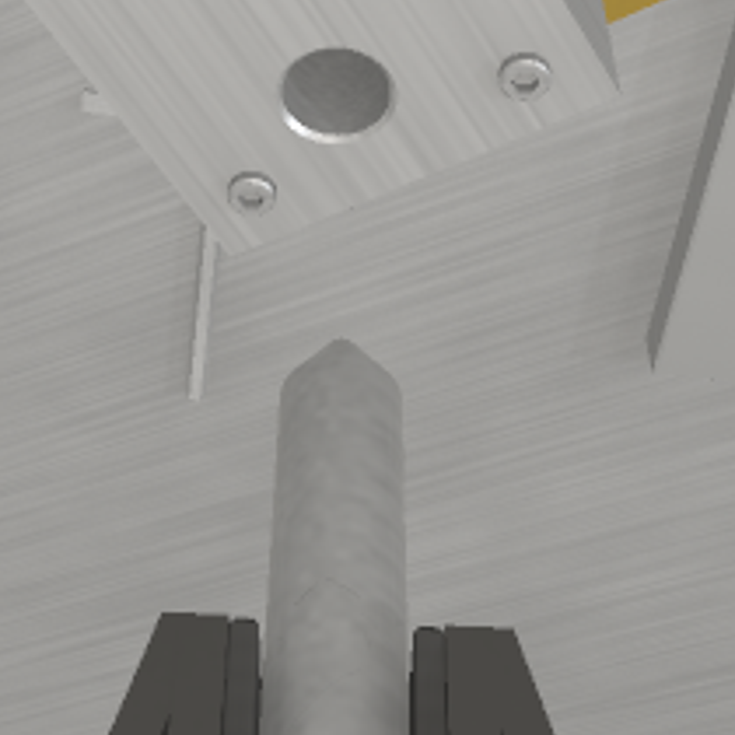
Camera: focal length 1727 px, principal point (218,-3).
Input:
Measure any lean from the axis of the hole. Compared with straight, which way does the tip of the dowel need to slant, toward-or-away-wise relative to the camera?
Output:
Toward the camera

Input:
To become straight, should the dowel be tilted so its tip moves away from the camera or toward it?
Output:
It should be tilted so its tip moves toward the camera.

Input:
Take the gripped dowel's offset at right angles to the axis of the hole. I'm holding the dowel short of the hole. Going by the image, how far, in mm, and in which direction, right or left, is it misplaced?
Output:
0.9 mm, right

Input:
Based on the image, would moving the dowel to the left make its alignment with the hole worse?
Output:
No

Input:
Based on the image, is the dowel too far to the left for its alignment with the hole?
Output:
No
